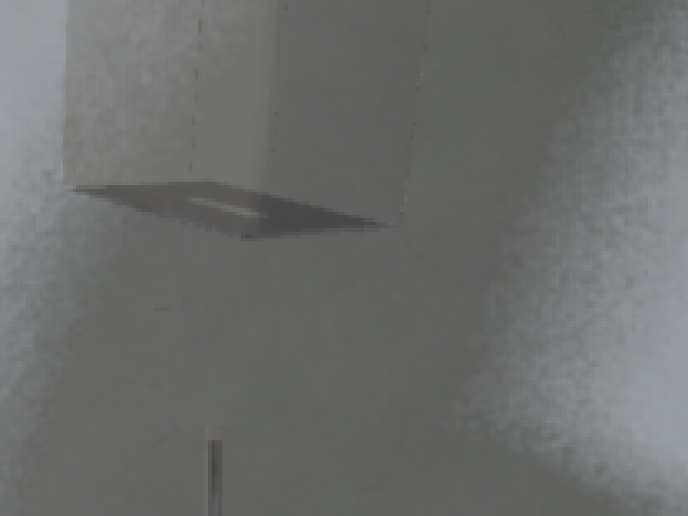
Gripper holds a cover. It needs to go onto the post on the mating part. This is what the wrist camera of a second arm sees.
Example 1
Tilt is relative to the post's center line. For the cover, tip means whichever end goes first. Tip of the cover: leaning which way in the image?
Left

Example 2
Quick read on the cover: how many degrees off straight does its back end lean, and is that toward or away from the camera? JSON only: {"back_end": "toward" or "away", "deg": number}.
{"back_end": "toward", "deg": 4}

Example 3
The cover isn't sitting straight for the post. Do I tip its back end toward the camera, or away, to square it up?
Away

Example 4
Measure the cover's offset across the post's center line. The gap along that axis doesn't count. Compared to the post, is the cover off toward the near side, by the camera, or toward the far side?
Toward the near side, 4 mm.

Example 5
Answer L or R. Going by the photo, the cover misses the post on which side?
R

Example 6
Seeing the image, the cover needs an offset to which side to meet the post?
The left
